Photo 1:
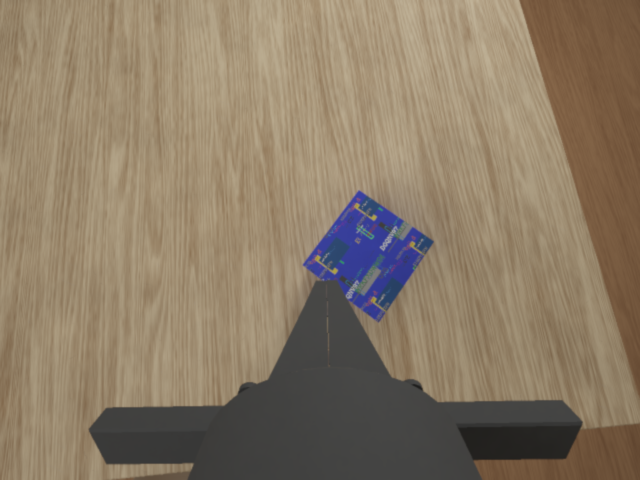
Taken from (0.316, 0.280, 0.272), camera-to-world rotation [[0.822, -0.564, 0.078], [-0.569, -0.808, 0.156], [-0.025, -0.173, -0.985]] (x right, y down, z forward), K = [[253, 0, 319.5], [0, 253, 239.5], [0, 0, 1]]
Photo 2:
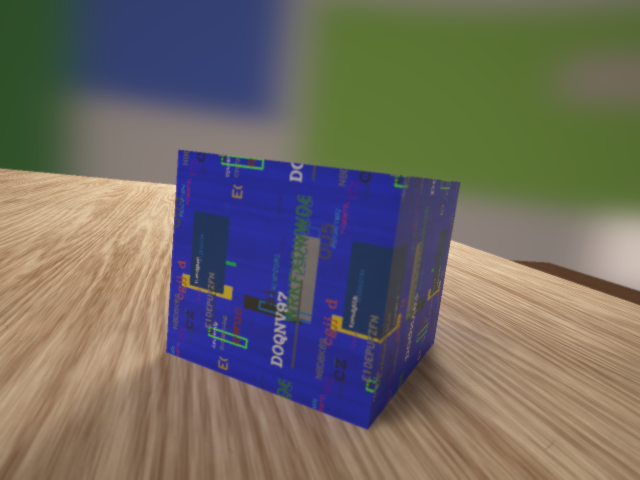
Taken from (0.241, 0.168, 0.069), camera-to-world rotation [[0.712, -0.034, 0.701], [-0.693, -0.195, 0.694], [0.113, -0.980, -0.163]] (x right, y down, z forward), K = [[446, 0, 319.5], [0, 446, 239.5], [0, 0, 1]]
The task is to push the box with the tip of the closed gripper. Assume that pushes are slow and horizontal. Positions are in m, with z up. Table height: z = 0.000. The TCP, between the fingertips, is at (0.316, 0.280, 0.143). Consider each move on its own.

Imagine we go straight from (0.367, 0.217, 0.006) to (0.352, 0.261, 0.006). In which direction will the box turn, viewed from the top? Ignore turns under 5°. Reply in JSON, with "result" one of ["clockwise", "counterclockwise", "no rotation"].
{"result": "clockwise"}

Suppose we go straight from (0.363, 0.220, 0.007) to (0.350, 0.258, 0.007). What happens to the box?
It slides, and turns clockwise by about 15° (seen from above).

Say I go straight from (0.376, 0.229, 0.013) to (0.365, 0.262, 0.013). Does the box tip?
No

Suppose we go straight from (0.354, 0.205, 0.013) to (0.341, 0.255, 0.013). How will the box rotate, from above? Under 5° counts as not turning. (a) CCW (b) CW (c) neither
b

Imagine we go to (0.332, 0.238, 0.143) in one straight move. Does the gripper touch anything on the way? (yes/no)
no

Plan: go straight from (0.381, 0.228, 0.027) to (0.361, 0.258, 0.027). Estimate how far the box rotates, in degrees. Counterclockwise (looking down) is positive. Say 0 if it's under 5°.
-9

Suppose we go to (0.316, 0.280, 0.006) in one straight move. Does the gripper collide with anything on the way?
Yes

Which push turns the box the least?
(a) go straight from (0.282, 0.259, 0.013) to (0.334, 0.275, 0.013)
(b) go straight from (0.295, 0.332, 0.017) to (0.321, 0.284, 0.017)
(a)
